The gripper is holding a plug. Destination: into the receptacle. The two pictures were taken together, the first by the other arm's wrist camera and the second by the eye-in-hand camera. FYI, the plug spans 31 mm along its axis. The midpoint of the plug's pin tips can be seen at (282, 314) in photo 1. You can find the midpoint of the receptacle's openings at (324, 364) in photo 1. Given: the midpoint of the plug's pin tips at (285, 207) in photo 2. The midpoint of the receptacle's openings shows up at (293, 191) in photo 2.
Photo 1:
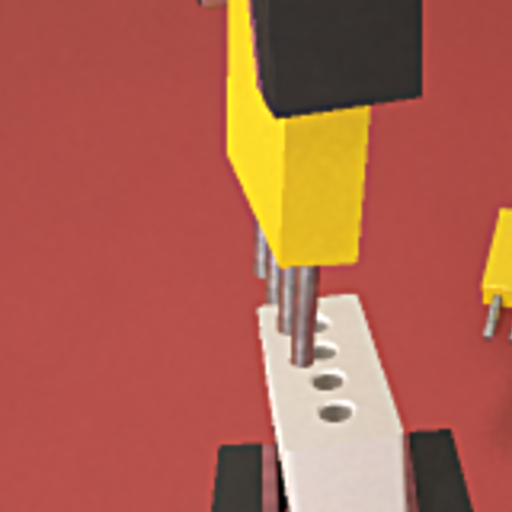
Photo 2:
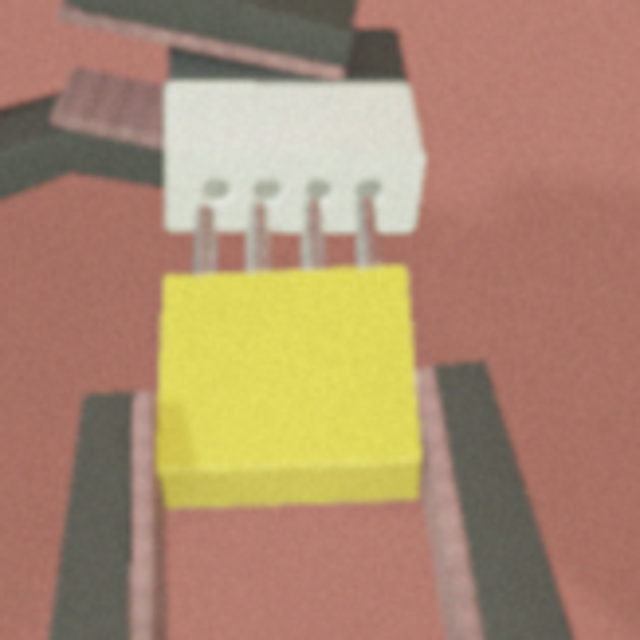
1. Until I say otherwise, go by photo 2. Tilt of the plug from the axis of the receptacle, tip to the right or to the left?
right

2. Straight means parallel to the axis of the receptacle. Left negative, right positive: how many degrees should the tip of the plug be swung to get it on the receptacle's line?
-3°

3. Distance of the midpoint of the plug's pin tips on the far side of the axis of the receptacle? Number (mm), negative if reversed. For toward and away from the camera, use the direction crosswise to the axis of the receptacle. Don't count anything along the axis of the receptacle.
-3.5

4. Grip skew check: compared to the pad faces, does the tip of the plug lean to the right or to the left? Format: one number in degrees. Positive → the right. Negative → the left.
3

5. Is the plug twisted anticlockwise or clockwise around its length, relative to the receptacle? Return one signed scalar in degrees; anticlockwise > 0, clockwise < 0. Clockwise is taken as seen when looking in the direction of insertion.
6

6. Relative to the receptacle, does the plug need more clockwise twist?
Yes.

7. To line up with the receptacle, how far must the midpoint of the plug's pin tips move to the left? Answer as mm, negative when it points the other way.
-0.9

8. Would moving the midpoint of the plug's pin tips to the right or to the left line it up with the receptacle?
right

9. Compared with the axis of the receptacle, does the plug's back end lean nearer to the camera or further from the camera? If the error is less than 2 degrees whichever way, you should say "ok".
further

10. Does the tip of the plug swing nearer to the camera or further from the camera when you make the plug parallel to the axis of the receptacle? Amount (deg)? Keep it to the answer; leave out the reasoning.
further, 8 degrees
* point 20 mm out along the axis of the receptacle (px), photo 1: (303, 160)
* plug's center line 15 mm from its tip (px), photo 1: (289, 153)
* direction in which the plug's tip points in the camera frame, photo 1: [-0.07, 0.81, 0.58]
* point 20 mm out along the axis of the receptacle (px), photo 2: (306, 330)
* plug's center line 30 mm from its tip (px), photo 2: (289, 474)
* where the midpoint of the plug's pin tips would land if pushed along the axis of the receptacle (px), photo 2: (281, 164)
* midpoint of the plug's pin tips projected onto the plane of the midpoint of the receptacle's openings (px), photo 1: (289, 377)
